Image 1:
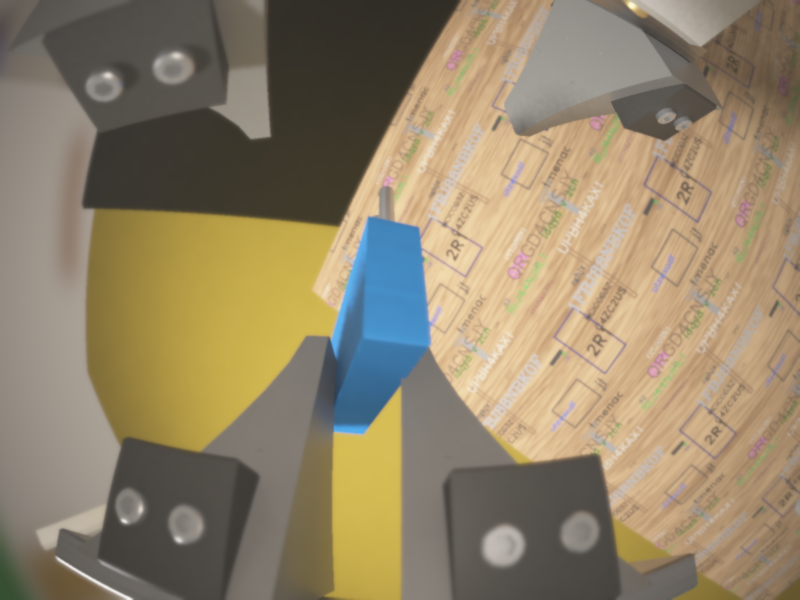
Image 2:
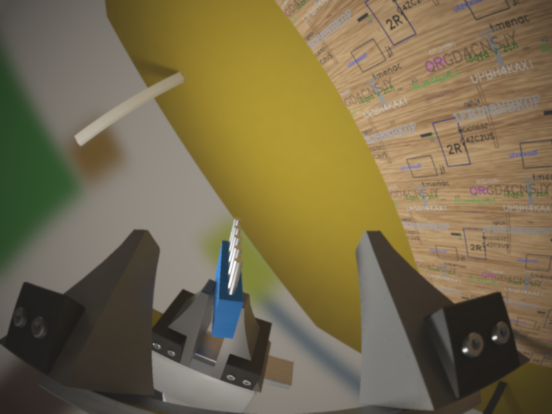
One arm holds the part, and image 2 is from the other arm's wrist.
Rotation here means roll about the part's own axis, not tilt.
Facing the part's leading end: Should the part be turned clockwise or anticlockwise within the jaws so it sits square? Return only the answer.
Clockwise

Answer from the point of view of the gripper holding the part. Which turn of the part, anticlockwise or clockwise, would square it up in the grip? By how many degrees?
Anticlockwise, 17°

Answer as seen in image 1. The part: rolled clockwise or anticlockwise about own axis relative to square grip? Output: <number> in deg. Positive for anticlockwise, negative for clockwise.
-17
